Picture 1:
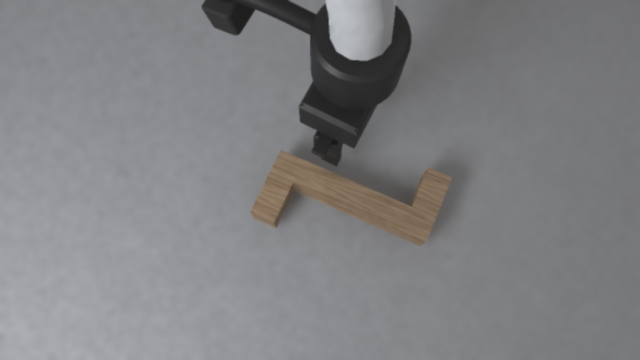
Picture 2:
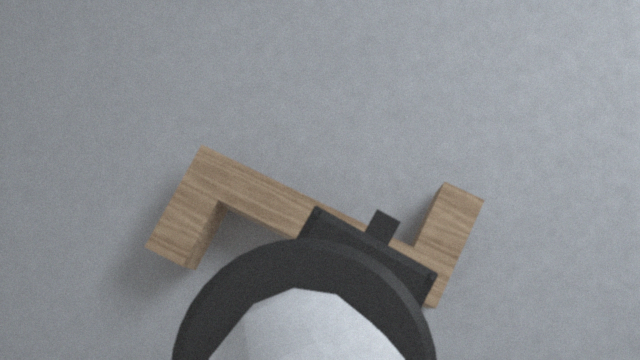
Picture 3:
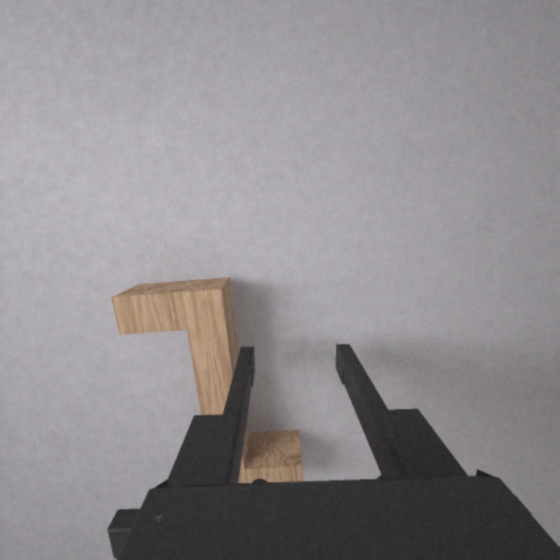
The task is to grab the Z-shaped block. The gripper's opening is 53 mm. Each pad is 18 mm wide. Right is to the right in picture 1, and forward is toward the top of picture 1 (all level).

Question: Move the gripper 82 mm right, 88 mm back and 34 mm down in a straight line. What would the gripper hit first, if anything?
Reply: The Z-shaped block
